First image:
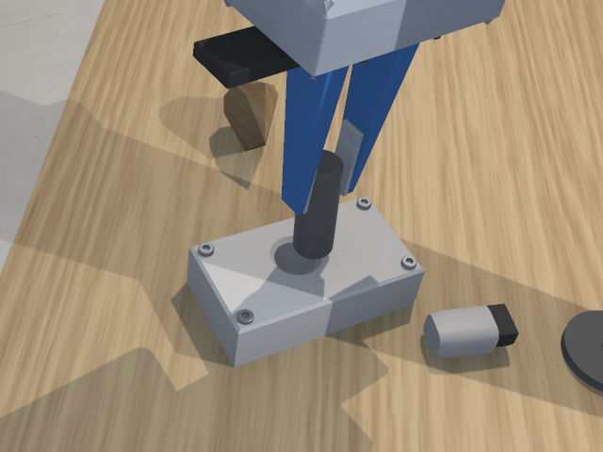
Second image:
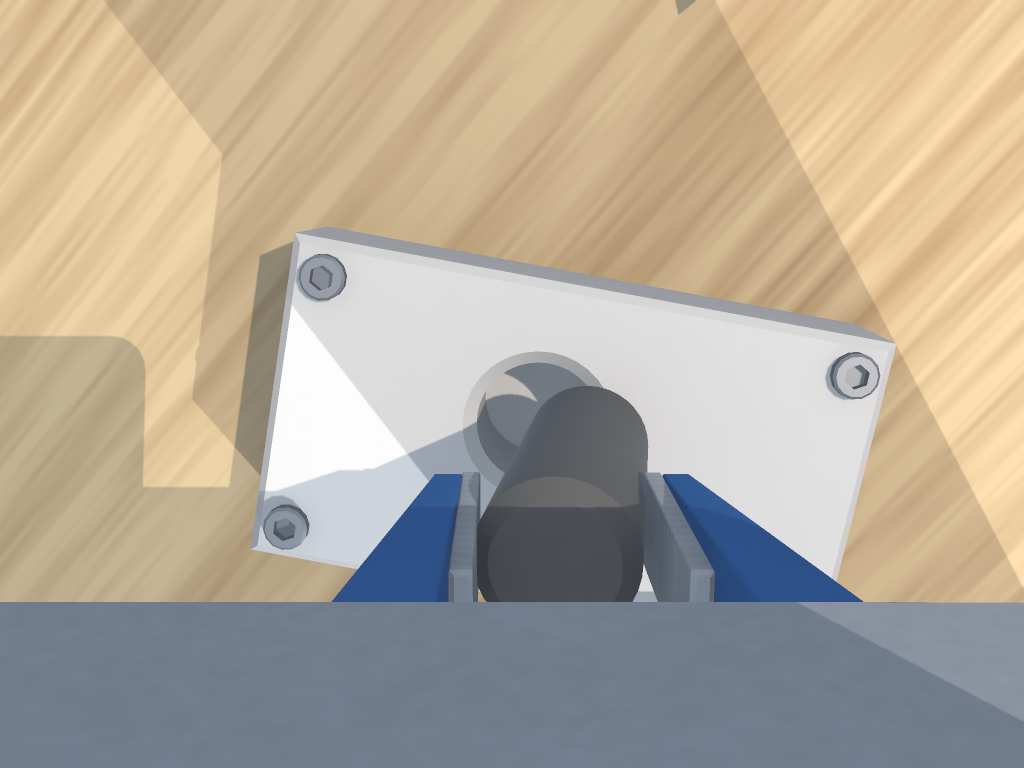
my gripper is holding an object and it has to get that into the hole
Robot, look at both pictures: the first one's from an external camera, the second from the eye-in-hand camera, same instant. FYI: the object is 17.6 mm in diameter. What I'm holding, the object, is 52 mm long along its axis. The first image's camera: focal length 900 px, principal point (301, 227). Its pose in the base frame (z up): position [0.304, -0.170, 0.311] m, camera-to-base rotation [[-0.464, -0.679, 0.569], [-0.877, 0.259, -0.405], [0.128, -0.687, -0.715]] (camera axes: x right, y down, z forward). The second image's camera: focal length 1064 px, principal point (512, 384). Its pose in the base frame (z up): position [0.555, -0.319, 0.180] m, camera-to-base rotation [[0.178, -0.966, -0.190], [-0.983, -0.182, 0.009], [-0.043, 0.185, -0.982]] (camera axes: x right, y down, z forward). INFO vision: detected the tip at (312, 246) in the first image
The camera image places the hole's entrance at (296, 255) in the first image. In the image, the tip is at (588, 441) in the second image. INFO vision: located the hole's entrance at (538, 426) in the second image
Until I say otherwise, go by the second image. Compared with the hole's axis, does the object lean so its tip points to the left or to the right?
Right
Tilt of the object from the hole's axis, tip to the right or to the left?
Right
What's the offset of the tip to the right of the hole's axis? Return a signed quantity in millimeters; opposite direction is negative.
7
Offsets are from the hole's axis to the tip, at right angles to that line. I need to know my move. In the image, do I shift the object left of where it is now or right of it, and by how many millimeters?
Left of it, 7 mm
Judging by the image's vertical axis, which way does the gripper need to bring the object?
Up
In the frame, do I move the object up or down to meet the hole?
up
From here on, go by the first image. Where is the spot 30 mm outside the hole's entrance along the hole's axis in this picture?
(305, 206)
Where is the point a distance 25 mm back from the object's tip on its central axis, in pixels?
(316, 208)
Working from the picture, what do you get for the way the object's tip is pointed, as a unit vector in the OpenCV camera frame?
[-0.06, 0.65, 0.76]
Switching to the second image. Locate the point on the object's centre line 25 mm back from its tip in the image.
(575, 489)
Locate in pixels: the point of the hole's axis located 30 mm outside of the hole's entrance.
(533, 481)
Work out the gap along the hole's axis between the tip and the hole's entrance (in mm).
3 mm
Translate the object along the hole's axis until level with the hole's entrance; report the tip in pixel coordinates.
(587, 437)
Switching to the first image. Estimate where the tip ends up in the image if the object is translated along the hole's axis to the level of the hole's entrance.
(311, 250)
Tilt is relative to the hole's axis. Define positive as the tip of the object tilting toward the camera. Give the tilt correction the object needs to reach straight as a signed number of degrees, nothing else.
4
